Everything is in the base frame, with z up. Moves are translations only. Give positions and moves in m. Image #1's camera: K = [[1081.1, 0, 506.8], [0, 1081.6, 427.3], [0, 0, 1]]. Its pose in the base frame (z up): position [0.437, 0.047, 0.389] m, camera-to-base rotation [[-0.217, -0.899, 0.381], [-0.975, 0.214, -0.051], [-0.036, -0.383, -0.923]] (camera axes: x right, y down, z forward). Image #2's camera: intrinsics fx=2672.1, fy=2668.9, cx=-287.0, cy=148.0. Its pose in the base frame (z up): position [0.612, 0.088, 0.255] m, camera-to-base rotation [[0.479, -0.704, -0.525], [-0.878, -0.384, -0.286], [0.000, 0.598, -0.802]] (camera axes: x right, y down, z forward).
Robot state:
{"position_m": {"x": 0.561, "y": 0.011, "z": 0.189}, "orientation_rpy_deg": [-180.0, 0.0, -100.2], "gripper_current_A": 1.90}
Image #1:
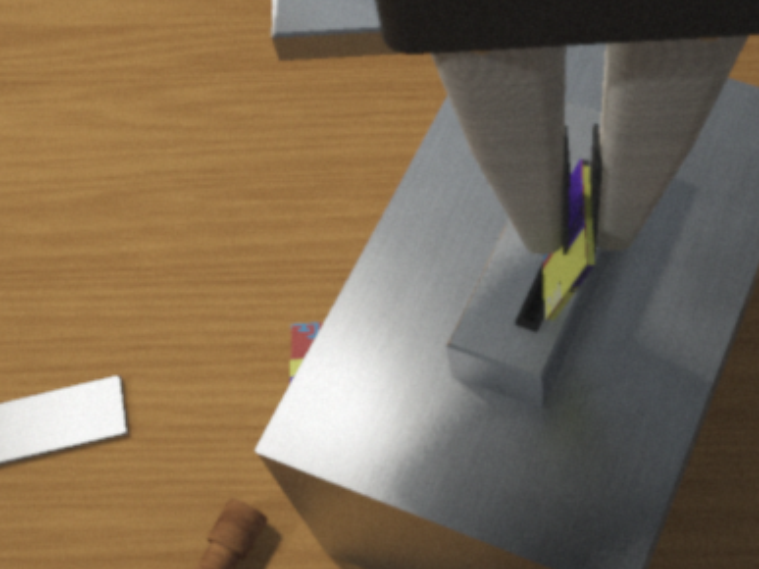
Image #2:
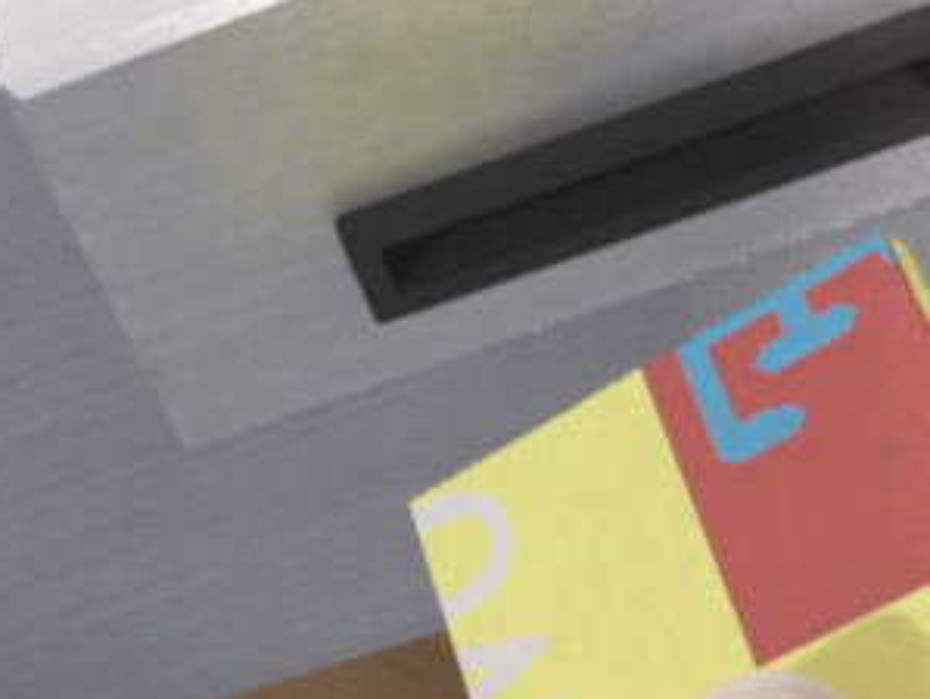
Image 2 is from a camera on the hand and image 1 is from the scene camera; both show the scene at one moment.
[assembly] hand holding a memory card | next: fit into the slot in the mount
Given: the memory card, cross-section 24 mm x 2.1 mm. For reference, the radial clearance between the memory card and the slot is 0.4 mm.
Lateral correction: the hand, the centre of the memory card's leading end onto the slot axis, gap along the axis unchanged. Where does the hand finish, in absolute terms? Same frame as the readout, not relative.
{"x": 0.565, "y": 0.010, "z": 0.189}
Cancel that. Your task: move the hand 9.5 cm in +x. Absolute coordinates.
{"x": 0.656, "y": 0.011, "z": 0.189}
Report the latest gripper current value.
1.90 A
